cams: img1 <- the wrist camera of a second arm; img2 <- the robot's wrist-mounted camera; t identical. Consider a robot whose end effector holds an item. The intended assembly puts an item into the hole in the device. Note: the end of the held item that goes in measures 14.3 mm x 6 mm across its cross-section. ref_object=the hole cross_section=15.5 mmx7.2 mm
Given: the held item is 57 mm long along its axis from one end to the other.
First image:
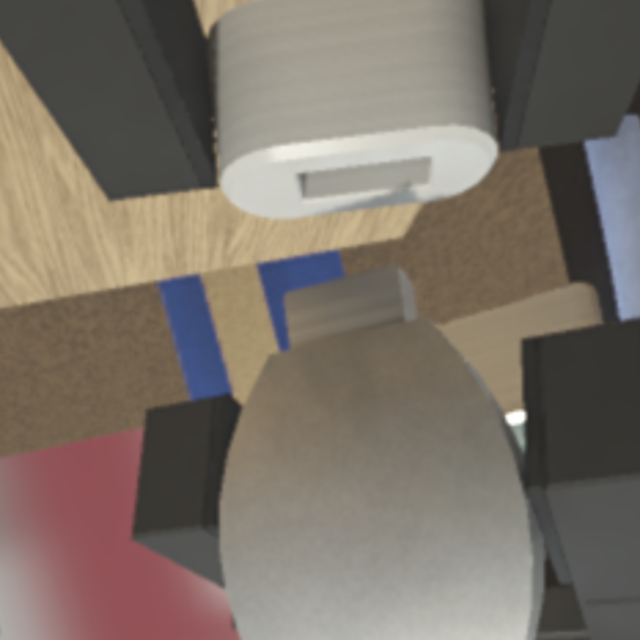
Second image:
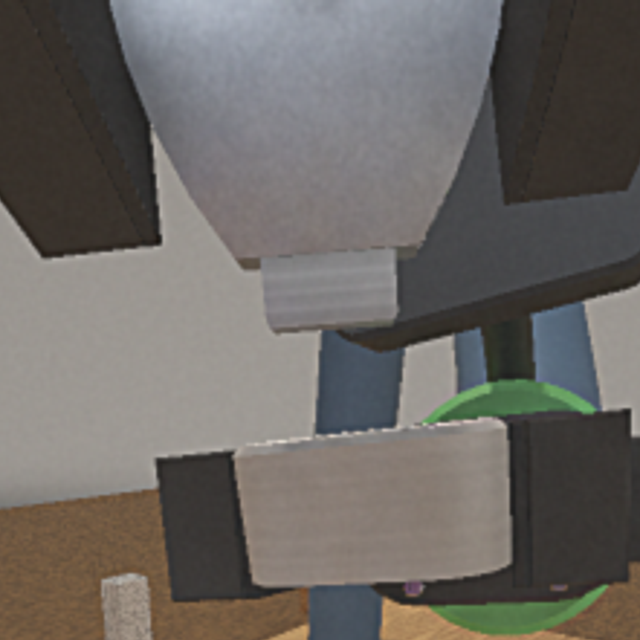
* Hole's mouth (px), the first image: (365, 181)
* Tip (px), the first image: (347, 285)
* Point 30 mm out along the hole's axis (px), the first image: (390, 438)
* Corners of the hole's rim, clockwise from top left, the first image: (296, 174), (432, 157), (429, 187), (303, 202)
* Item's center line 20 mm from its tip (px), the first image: (369, 452)
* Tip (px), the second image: (333, 326)
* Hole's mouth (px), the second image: (371, 431)
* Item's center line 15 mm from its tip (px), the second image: (321, 170)
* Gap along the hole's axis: 11.5 mm
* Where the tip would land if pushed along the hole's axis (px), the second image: (344, 434)
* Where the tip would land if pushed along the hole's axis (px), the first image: (337, 185)
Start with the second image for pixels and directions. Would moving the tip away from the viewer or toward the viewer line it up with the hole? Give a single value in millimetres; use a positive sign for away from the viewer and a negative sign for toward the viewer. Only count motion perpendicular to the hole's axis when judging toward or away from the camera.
-0.8
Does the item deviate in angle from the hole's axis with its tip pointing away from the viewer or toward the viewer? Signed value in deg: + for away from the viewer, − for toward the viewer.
-0.3
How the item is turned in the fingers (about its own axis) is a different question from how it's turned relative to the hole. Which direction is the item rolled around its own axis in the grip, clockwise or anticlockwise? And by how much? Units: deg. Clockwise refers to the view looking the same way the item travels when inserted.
0.0 degrees
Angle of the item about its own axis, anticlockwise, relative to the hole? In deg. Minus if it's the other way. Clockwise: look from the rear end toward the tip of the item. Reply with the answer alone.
16.8
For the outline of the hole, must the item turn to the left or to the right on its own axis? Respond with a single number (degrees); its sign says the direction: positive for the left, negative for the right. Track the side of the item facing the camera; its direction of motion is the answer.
16.8
